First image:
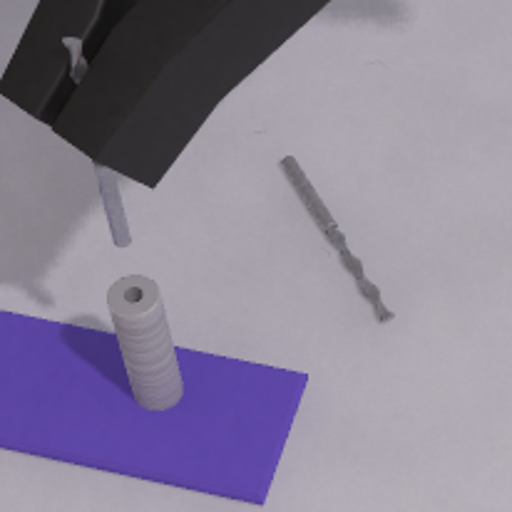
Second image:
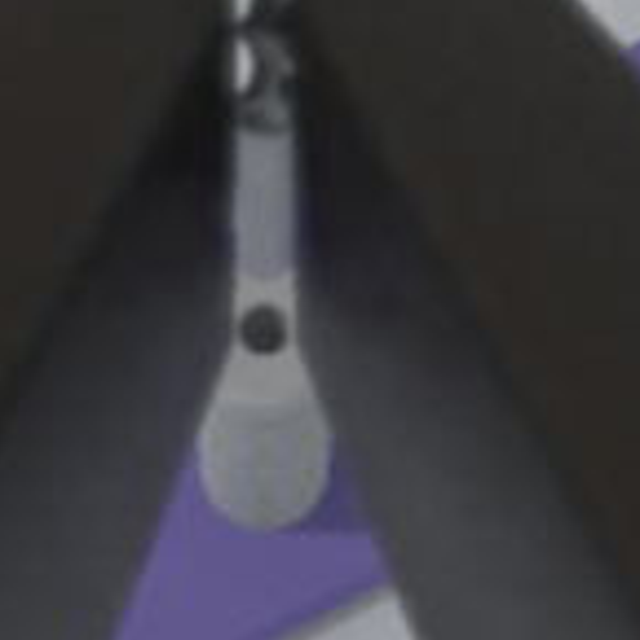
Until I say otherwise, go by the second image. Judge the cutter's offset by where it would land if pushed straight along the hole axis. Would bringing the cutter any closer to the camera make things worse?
Yes
